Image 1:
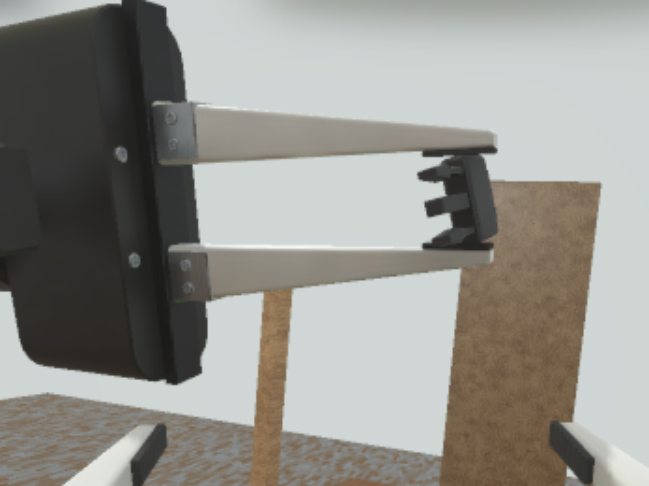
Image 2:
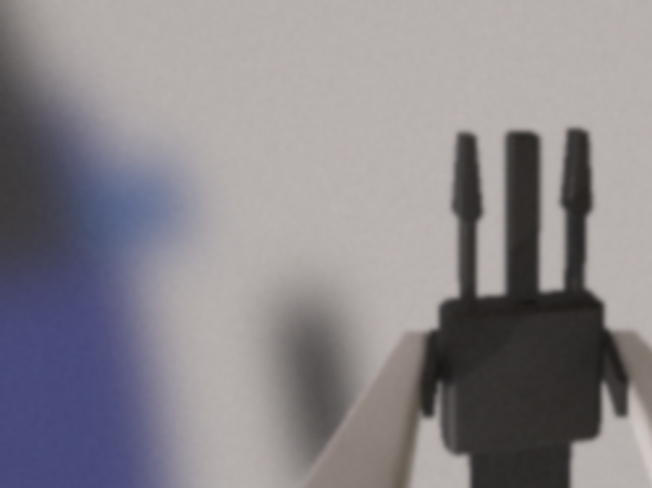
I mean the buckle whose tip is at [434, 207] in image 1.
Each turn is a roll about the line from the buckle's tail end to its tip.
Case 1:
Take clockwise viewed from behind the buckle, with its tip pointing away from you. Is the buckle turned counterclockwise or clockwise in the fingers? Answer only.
Clockwise
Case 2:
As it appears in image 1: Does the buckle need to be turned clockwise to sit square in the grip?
Yes
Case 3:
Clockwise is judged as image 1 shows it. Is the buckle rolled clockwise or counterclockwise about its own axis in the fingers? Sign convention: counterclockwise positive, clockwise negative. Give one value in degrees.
+13
